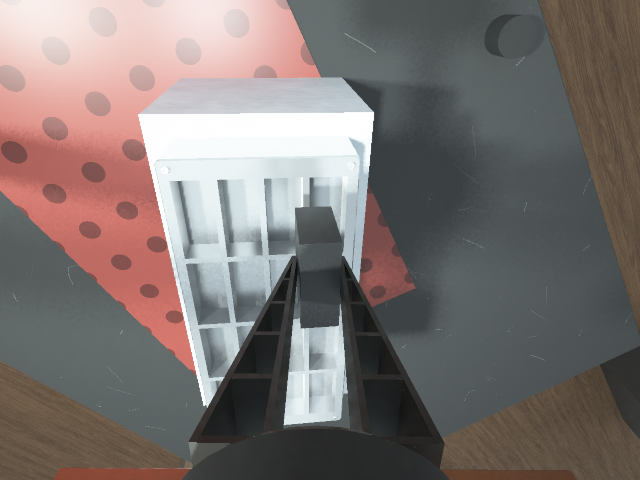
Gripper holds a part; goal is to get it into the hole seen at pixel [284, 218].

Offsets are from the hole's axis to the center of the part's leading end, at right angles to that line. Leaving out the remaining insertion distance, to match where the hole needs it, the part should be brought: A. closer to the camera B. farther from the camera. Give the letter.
A
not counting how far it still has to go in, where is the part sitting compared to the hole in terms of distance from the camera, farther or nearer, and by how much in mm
farther, 7 mm
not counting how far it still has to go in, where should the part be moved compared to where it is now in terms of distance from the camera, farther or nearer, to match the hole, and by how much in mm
nearer, 7 mm
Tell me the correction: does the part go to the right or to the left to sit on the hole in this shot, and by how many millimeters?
To the left, 14 millimeters
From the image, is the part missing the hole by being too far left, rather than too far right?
No
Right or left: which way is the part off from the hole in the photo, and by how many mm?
Right, 14 mm
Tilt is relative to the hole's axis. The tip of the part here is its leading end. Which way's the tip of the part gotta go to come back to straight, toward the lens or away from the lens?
Toward
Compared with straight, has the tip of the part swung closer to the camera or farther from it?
farther
